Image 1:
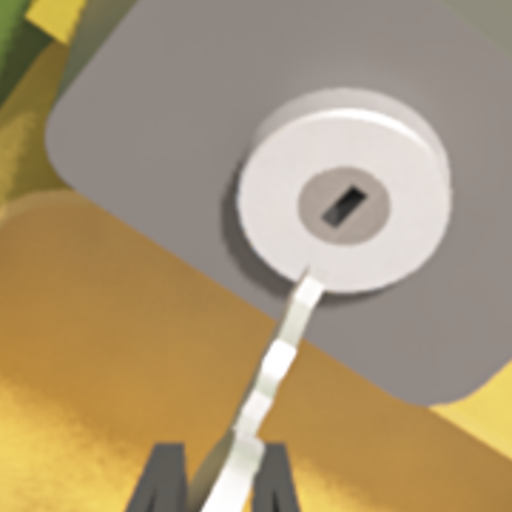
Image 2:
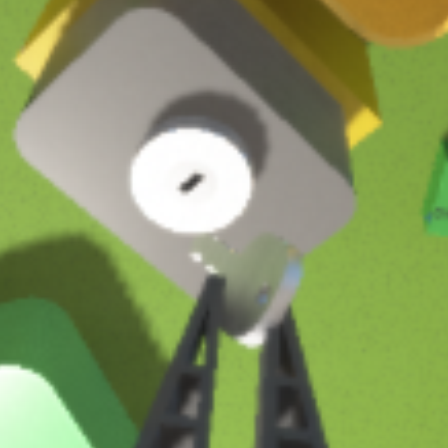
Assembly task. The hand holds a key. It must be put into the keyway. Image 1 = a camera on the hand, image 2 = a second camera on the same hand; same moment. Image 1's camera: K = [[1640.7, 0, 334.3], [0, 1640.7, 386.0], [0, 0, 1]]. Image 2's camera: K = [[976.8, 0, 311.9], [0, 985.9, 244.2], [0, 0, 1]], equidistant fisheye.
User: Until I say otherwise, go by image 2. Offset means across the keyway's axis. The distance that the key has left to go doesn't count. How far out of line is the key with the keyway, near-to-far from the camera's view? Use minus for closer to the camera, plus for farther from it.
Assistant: +2.8 mm

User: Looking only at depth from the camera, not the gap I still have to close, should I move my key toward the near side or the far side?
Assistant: Toward the near side.

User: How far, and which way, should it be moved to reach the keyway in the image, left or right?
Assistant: 3.1 mm left

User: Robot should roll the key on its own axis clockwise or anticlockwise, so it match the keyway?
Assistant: clockwise

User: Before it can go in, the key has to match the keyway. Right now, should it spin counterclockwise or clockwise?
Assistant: clockwise

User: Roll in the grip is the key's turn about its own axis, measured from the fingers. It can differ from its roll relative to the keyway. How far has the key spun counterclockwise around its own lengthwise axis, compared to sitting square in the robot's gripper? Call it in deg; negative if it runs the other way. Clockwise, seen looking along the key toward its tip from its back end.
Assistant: -23

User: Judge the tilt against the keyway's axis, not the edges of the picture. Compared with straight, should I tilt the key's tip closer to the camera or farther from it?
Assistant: Closer to the camera.

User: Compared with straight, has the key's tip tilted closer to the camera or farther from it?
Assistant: Farther from the camera.

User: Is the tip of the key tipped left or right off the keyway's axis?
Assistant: left

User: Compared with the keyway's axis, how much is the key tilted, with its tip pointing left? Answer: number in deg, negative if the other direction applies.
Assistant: 20

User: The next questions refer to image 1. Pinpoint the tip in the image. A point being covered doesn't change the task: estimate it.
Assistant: [315, 270]

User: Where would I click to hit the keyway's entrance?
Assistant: [344, 206]

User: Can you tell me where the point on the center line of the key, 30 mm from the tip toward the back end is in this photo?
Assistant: [217, 483]

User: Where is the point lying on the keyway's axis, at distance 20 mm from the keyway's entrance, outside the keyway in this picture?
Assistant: [341, 296]

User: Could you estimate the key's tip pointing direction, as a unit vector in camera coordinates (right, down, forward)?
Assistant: [0.36, -0.83, 0.43]

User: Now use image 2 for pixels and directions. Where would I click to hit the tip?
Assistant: [197, 242]

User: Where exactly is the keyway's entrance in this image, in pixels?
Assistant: [191, 183]

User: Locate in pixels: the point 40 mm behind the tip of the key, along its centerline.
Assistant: [269, 297]

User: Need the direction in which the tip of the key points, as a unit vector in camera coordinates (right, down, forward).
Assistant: [-0.42, -0.24, 0.87]

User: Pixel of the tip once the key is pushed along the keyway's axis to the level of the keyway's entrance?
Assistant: [203, 195]

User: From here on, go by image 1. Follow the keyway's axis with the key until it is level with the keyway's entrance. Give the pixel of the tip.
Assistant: [320, 188]
